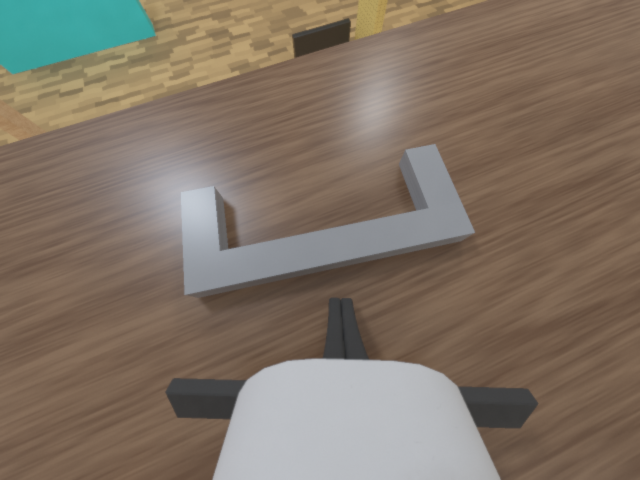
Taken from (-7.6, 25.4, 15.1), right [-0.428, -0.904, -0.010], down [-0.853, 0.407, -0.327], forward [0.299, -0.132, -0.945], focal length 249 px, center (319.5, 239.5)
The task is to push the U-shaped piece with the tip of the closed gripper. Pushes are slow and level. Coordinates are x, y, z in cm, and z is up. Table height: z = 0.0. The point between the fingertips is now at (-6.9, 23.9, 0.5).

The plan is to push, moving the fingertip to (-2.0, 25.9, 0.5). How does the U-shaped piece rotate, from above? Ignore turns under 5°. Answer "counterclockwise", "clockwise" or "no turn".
clockwise

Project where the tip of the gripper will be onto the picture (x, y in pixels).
(275, 243)
